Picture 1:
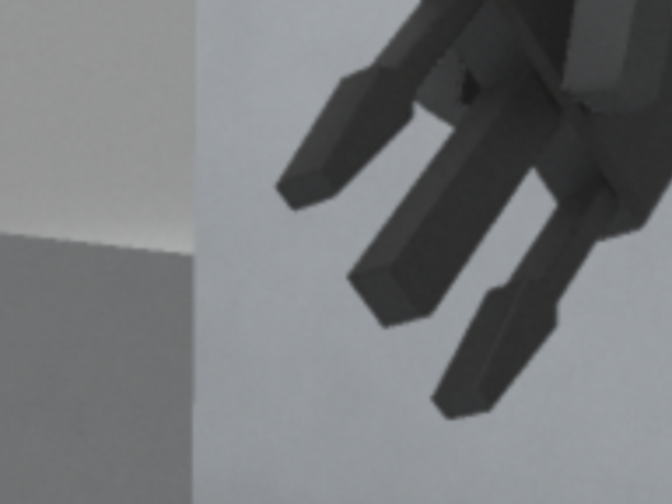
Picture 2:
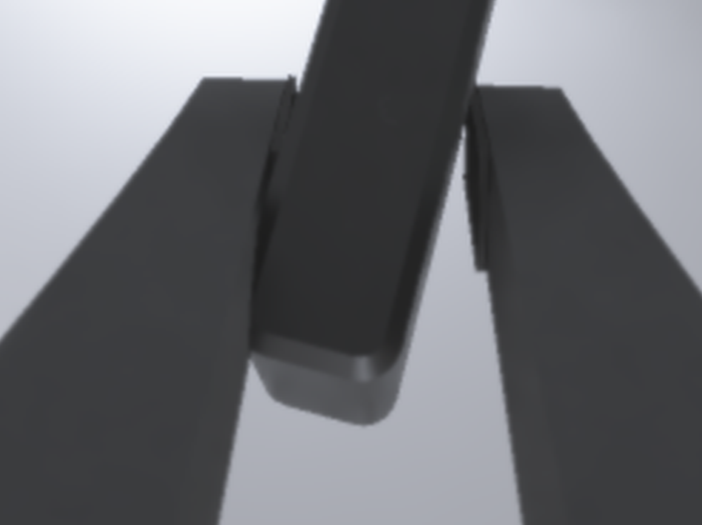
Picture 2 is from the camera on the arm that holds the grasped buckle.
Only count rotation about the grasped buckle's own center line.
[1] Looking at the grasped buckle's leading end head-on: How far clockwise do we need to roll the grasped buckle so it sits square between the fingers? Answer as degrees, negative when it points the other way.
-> 13
